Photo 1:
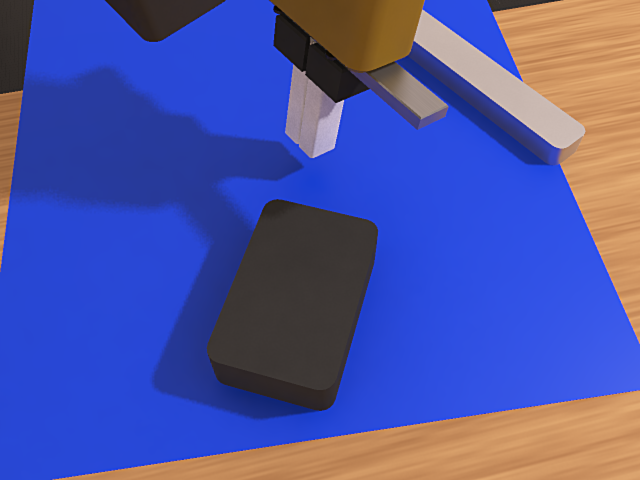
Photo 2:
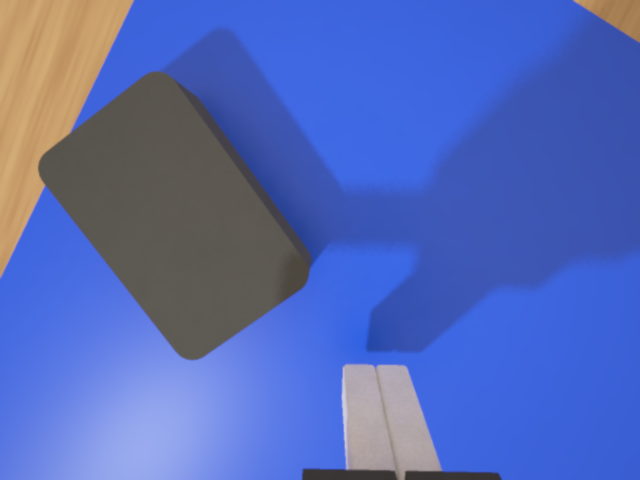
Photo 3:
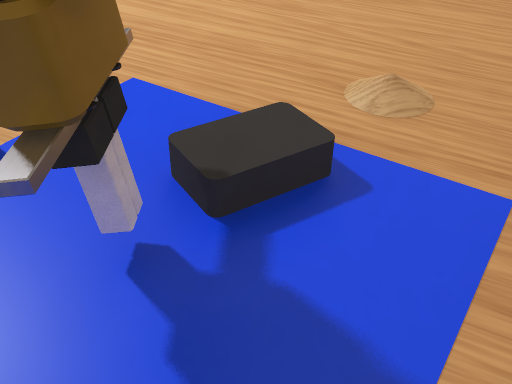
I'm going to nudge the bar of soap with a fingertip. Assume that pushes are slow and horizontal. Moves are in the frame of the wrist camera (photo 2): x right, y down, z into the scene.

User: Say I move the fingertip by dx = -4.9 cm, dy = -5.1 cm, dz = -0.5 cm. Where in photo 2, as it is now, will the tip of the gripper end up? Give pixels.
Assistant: (225, 232)

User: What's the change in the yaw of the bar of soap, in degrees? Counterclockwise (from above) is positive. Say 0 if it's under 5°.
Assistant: 7

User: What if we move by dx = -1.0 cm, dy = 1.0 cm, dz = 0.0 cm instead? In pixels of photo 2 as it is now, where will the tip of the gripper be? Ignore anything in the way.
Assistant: (343, 412)

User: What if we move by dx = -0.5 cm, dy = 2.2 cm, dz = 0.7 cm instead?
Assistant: (357, 434)

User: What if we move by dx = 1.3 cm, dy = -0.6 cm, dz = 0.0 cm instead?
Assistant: (413, 365)
